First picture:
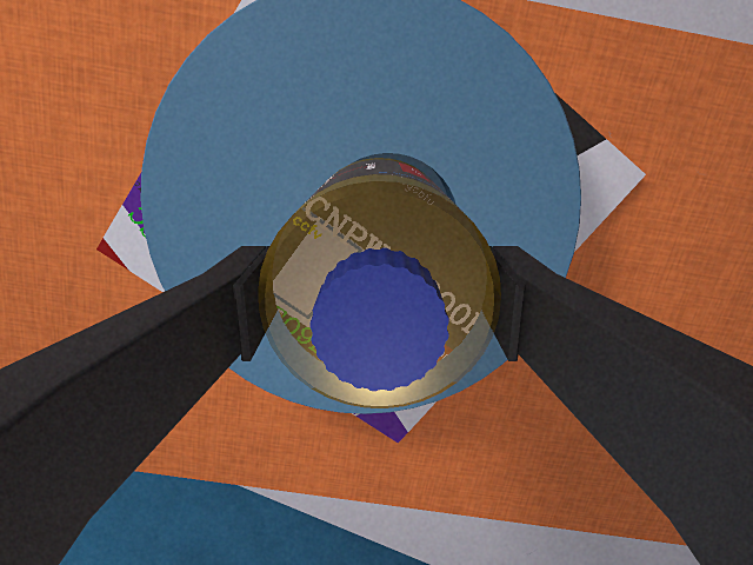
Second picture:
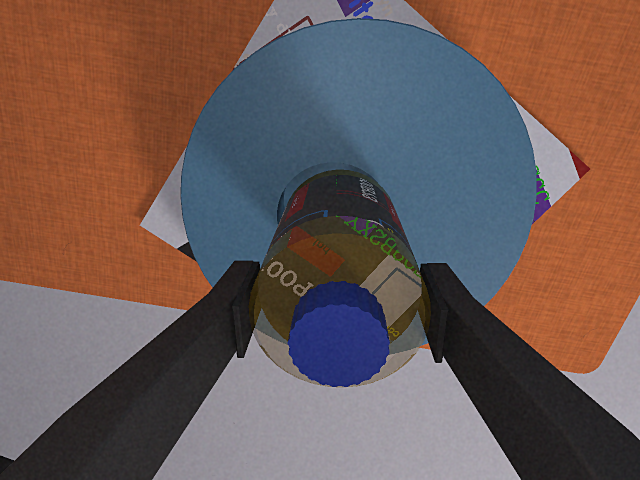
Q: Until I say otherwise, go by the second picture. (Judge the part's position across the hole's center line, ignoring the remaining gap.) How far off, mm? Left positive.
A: -3.3 mm
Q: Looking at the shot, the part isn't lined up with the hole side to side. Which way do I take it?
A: Left
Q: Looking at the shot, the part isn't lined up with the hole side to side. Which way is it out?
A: Right
